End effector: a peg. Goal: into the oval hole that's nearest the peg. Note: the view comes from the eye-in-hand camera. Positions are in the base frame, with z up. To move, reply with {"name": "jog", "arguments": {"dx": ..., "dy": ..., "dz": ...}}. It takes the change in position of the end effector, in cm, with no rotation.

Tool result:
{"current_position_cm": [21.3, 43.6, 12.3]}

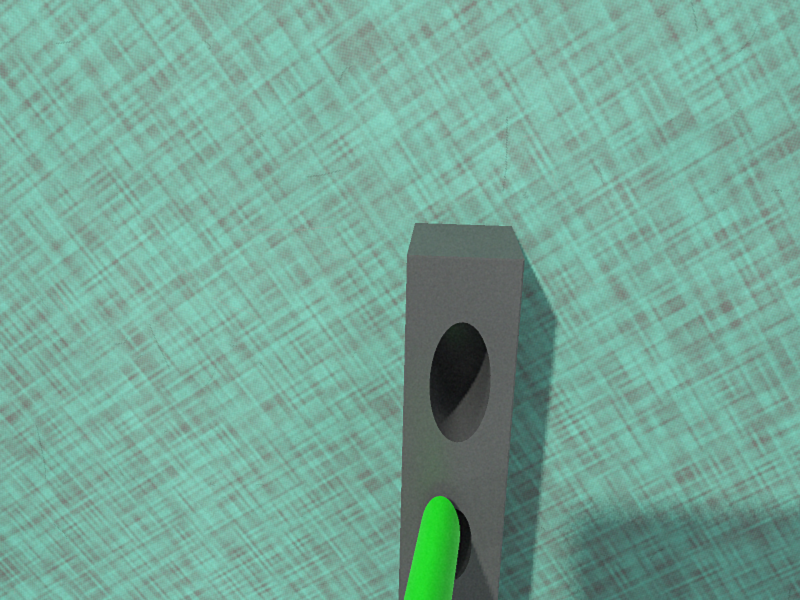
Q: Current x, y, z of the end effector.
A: [21.3, 43.6, 12.3]
